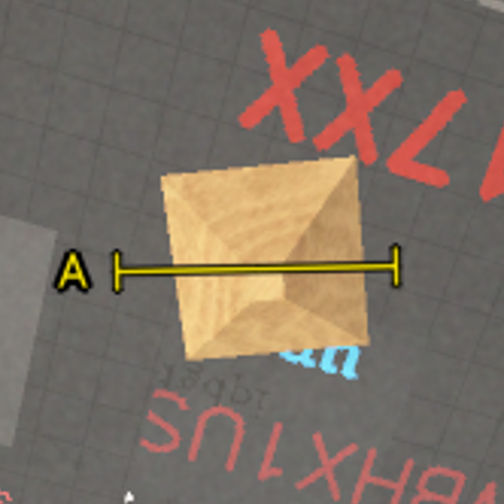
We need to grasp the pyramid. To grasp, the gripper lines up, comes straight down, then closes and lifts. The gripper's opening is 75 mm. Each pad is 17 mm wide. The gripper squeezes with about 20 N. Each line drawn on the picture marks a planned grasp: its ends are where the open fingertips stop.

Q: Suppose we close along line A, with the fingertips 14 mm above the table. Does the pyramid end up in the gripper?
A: No.
